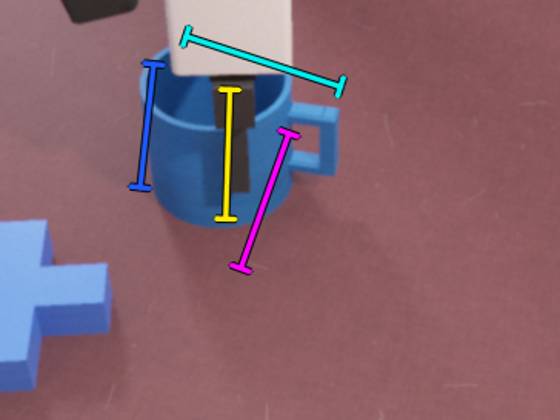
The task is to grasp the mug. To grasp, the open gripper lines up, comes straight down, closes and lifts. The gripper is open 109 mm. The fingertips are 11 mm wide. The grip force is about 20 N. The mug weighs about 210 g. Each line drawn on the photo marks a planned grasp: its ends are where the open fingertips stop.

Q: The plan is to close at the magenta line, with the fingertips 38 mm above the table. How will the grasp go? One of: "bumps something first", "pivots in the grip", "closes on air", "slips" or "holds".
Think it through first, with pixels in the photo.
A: Open fingertips: [240, 268] and [288, 133]
Way in: a finger hits the mug at [290, 78].
Answer: bumps something first
